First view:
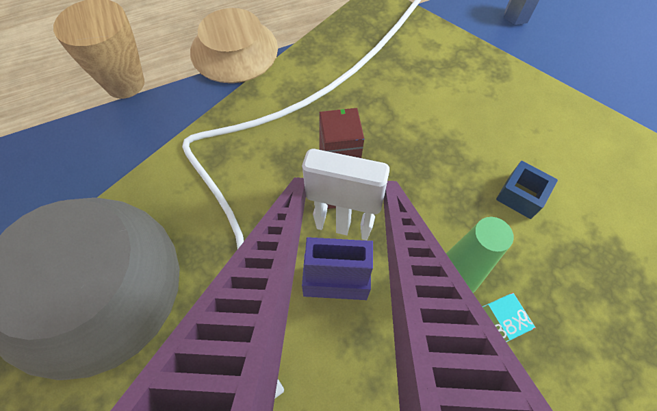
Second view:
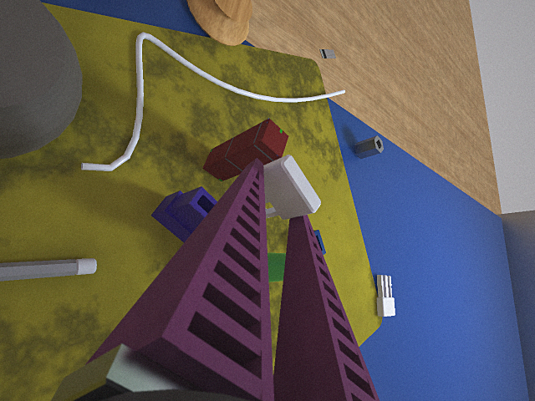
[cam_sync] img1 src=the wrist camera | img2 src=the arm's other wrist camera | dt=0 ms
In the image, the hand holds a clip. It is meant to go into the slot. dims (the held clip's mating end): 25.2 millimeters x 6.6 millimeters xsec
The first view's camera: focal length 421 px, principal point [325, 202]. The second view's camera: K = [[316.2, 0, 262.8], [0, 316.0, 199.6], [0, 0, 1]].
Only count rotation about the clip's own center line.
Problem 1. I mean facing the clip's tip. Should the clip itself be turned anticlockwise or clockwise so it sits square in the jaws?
Clockwise
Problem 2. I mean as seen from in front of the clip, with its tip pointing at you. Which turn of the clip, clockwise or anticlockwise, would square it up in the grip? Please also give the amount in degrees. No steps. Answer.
12° clockwise
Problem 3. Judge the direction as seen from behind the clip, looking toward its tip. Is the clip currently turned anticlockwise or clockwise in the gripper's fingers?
Clockwise
